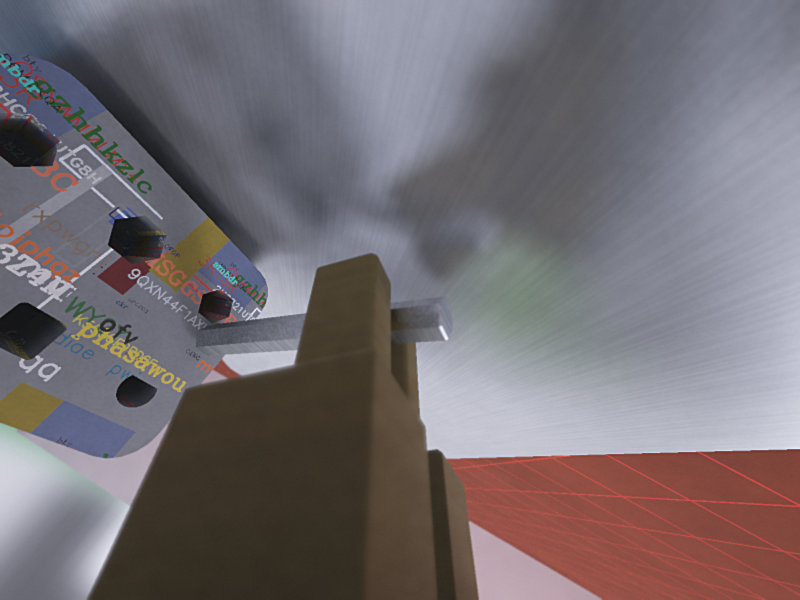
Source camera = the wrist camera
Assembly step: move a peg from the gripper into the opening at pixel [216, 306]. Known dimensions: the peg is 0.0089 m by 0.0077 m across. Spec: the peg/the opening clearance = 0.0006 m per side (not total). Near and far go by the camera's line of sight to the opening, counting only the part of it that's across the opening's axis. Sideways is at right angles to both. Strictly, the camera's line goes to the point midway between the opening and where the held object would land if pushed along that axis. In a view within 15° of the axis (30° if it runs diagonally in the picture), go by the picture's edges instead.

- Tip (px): (208, 340)
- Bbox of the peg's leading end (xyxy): [195, 325, 221, 354]
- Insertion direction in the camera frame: [-0.80, -0.10, 0.59]
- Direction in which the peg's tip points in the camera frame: [-0.90, 0.11, 0.42]
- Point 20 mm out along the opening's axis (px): (253, 315)
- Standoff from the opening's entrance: 1.2 mm
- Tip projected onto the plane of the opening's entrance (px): (206, 339)
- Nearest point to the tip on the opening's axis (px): (218, 306)

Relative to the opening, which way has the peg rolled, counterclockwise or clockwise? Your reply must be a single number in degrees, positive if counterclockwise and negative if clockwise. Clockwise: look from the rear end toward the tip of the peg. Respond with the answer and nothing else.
0

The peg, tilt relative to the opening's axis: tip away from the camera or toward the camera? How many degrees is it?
Toward, 7°

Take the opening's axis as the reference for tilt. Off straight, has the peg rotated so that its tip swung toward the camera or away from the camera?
Toward the camera

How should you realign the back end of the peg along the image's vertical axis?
Tilt it down

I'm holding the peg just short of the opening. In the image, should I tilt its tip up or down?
Up

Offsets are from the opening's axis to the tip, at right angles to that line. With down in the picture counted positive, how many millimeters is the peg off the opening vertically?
9.7 mm
